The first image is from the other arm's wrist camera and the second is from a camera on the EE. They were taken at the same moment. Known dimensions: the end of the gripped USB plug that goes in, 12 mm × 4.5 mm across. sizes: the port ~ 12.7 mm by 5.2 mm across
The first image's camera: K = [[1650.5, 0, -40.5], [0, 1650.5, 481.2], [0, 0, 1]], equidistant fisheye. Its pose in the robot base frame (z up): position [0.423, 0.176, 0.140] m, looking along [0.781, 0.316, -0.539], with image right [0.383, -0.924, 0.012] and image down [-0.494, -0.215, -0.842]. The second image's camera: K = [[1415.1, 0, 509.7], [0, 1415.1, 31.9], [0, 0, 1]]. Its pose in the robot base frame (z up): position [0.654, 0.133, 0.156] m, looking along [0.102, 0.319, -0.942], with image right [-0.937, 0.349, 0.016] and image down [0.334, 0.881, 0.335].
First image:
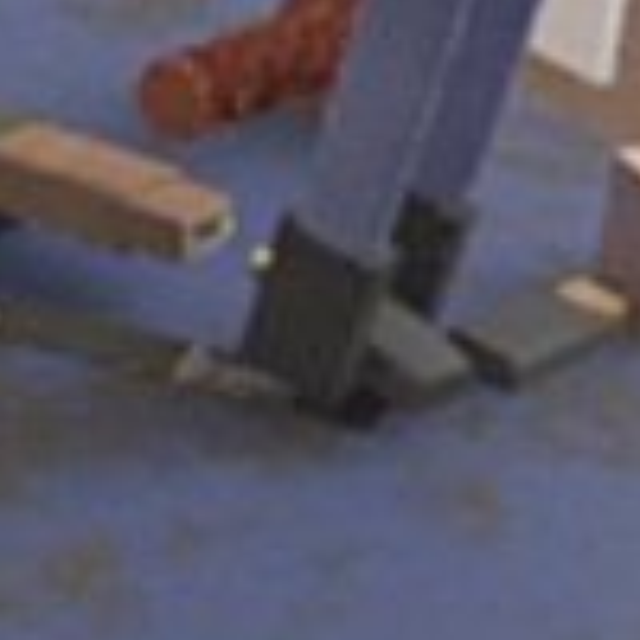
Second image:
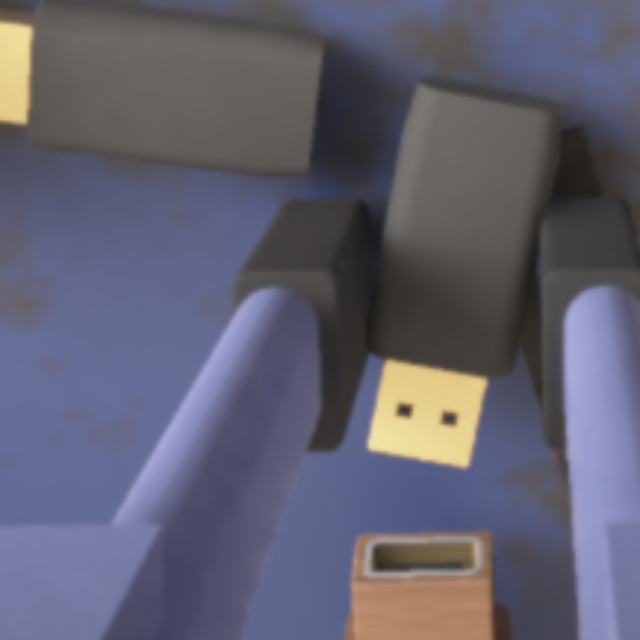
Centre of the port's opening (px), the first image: (206, 231)
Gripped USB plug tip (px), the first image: (271, 258)
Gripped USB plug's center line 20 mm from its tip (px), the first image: (346, 315)
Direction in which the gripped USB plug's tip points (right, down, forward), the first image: [-0.57, -0.58, 0.58]
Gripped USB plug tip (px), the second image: (418, 450)
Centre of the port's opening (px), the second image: (423, 556)
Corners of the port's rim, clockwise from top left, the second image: (372, 543), (476, 540), (475, 570), (369, 572)
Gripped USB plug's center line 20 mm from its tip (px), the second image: (450, 292)
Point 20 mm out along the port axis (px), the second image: (416, 416)
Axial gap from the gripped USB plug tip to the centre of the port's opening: 14.7 mm
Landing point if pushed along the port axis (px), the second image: (423, 552)
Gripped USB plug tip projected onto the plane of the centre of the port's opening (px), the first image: (205, 235)
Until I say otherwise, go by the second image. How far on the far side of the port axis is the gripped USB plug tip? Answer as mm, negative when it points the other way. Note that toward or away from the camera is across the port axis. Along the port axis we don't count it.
0.8
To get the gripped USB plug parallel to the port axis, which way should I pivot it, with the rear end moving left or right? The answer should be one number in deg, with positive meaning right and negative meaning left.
-13
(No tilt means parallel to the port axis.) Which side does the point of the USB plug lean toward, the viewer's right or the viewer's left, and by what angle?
The viewer's left, 13°
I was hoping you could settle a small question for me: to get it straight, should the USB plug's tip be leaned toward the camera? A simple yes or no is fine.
No
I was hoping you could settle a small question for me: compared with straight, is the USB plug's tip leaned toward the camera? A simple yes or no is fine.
Yes
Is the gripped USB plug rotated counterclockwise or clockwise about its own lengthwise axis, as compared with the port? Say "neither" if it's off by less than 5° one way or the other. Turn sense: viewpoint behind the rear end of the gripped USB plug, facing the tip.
neither
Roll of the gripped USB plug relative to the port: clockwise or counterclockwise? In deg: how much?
Clockwise, 2°
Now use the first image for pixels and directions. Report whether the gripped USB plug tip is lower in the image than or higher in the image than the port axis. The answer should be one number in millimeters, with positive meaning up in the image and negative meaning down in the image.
-0.7
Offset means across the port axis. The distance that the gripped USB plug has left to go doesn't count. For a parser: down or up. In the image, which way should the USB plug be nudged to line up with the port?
up
